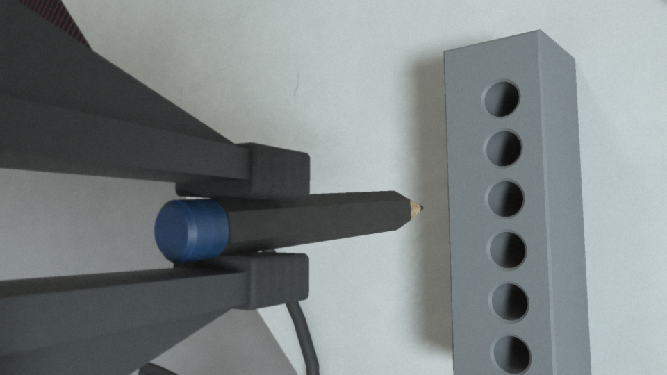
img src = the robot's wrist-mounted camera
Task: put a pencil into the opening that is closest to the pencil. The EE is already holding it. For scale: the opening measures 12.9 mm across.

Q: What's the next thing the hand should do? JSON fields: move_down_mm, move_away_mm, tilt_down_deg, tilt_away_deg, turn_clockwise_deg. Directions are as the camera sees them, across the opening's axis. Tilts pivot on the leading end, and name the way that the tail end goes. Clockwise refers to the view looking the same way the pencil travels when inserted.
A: {"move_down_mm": -5.5, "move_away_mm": -1.4, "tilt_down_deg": -5, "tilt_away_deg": 2, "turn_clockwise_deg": 0}
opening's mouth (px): (504, 198)
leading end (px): (421, 207)
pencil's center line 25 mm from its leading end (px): (375, 212)
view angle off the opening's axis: 21 degrees
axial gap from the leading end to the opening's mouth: 56.6 mm
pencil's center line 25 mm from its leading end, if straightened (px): (372, 203)
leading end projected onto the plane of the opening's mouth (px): (498, 213)
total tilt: 5 degrees
